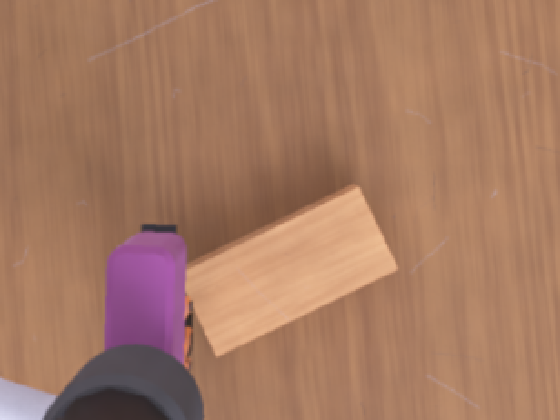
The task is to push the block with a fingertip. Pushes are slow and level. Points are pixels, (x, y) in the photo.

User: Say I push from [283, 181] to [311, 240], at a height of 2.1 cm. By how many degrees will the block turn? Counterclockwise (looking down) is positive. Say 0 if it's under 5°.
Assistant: -24
